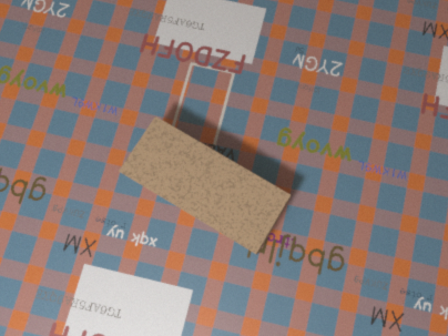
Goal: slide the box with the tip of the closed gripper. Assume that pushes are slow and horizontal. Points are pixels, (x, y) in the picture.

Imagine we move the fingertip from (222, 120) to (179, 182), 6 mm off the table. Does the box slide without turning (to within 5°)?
No.
